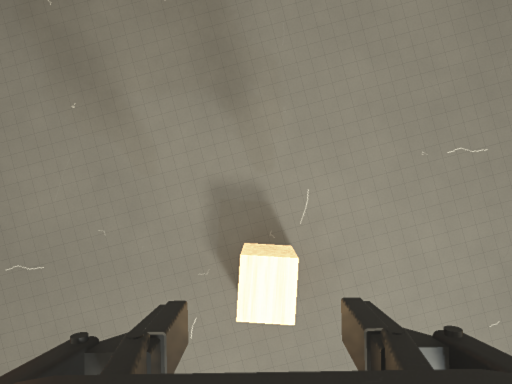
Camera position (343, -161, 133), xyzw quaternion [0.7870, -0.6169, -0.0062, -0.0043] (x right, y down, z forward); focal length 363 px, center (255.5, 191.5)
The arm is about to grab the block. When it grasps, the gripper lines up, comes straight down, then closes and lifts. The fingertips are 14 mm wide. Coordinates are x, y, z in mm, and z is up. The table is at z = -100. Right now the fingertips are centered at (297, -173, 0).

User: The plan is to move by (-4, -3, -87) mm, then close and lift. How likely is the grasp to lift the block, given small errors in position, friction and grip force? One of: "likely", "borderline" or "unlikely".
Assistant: likely

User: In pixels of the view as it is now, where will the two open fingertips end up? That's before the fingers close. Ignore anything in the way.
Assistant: (220, 279) and (312, 277)

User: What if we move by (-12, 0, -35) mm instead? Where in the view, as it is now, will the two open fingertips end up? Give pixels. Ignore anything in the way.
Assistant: (197, 320) and (318, 318)

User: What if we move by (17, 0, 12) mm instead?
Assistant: (192, 286) and (361, 283)

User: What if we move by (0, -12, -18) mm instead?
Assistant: (224, 313) and (358, 311)

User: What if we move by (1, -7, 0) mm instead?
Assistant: (207, 323) and (360, 321)

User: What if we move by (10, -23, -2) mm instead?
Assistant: (255, 308) and (406, 305)

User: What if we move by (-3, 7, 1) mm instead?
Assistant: (167, 326) and (321, 323)

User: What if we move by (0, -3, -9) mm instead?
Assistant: (201, 316) and (344, 314)

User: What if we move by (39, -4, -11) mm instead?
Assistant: (226, 220) and (367, 217)
